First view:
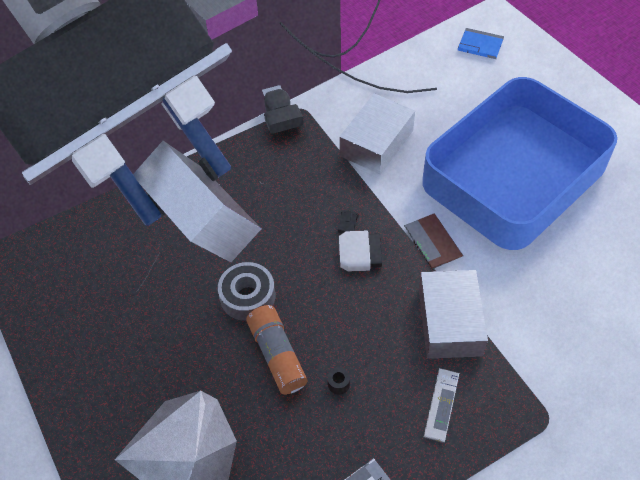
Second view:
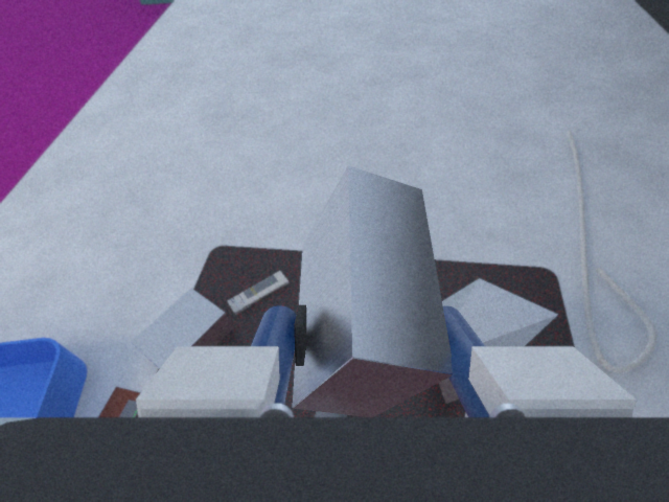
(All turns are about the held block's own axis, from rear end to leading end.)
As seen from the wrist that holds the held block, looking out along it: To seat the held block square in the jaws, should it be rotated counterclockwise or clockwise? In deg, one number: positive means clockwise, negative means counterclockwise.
-22

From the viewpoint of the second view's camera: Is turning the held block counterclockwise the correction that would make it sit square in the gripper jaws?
yes

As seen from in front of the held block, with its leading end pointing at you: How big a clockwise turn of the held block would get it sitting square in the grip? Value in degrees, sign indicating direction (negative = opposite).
22
